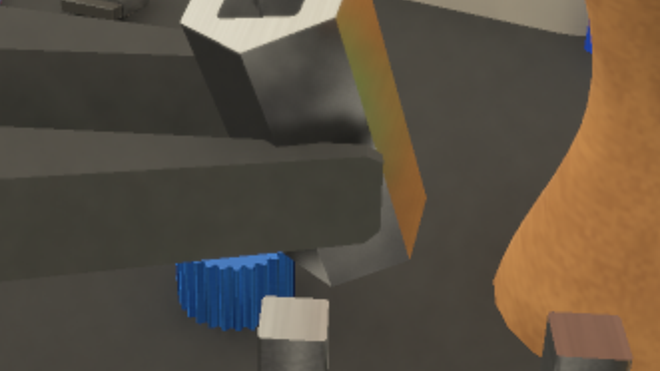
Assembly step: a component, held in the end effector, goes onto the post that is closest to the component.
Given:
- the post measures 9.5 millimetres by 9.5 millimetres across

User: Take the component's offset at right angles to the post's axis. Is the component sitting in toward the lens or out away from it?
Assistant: out
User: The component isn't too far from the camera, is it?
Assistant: Yes, it is.
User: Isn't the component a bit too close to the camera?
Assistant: No
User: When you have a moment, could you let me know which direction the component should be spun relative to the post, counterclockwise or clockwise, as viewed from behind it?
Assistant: Counterclockwise
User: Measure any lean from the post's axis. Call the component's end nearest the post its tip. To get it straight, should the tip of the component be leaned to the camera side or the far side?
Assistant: Lean it 16.1° to the camera side.
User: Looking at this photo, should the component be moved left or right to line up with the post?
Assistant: It should be moved left.
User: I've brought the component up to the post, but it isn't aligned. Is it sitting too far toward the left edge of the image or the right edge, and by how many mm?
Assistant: The right edge, 8 mm
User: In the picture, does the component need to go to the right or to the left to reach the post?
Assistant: It needs to go to the left.
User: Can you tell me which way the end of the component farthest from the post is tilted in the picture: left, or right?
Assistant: Left
